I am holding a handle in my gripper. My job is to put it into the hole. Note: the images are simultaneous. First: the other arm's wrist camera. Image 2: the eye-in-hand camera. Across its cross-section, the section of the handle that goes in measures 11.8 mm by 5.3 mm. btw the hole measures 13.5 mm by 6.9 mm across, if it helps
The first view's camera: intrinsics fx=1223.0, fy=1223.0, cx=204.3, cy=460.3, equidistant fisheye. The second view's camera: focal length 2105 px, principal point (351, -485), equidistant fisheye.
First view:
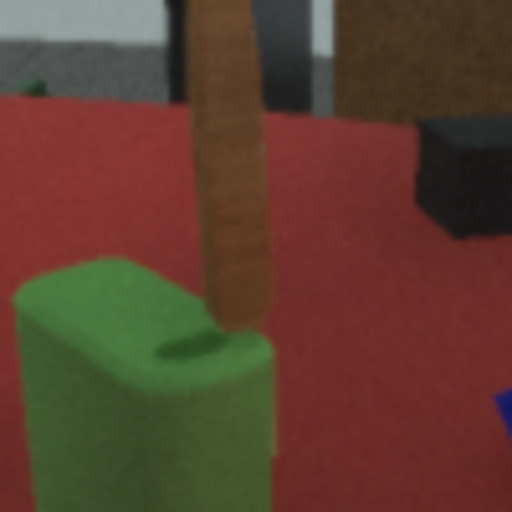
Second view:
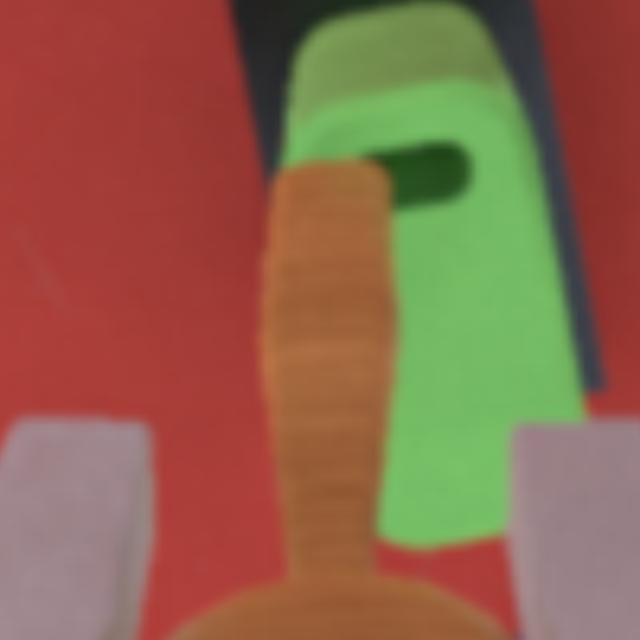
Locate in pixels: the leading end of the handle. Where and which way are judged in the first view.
(241, 328)
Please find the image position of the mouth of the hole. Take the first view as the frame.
(193, 346)
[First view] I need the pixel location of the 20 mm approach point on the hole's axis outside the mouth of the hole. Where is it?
(189, 227)
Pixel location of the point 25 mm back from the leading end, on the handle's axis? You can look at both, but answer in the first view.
(230, 174)
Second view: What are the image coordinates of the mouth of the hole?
(410, 177)
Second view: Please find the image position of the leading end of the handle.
(330, 173)
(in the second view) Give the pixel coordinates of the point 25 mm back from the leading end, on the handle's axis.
(330, 266)
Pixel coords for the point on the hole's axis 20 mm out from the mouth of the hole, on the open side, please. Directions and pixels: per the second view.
(416, 225)
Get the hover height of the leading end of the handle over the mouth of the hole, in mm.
1.7 mm
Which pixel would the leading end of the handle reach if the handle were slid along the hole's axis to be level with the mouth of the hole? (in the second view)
(330, 169)
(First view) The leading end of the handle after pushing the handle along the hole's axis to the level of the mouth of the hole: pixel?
(242, 337)
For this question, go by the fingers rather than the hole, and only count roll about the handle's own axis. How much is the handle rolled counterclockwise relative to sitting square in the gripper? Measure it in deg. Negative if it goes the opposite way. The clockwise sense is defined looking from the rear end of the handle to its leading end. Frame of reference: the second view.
5
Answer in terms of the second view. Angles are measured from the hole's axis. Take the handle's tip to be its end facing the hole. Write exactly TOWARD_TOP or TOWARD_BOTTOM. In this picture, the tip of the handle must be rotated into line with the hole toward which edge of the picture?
TOWARD_BOTTOM
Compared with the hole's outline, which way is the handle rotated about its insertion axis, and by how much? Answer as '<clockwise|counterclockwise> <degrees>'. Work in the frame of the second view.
clockwise 7
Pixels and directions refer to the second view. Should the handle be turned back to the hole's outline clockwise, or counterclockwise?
counterclockwise
